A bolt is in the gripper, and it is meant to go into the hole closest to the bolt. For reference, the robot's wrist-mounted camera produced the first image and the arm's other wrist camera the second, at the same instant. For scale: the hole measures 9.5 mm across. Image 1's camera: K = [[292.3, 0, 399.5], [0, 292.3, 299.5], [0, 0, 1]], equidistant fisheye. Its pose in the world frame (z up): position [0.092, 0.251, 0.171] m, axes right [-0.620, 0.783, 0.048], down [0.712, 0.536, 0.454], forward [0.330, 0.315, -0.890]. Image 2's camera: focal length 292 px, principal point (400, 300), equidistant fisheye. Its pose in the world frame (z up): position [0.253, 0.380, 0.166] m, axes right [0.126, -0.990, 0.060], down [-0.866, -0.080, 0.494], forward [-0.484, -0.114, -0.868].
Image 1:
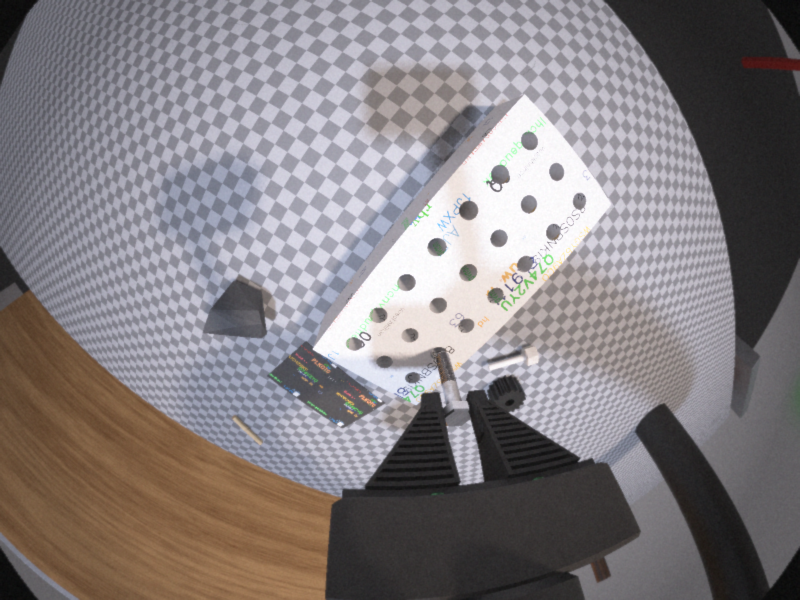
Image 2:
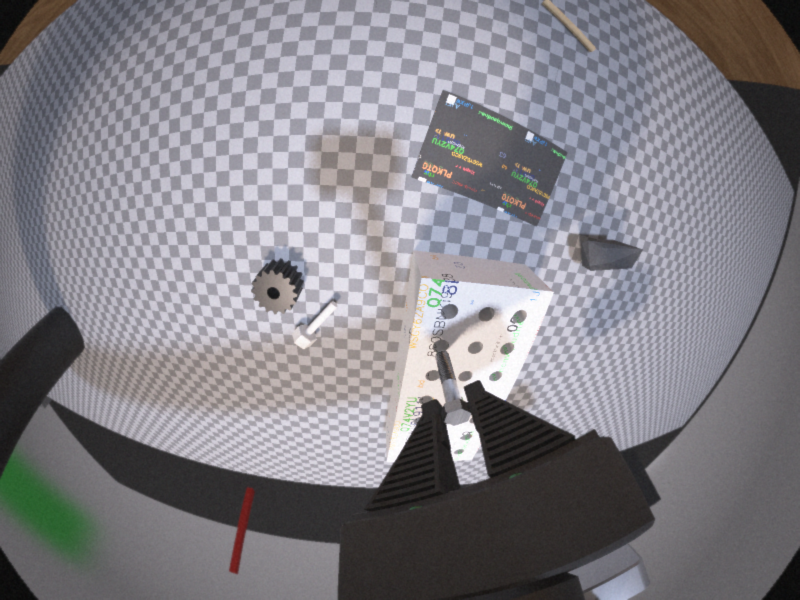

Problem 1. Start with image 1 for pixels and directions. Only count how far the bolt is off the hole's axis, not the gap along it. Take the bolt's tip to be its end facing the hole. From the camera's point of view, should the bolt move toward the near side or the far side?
Toward the far side.

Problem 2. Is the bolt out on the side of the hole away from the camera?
No
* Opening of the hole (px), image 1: (438, 353)
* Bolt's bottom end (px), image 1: (442, 356)
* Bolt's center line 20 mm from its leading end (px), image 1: (448, 381)
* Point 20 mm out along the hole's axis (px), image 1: (444, 376)
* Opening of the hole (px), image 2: (440, 346)
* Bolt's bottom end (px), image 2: (441, 355)
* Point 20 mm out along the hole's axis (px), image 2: (447, 370)
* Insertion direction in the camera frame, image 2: [-0.06, -0.49, 0.87]
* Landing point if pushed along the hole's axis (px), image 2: (440, 349)
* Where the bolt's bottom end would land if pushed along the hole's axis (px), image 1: (440, 350)
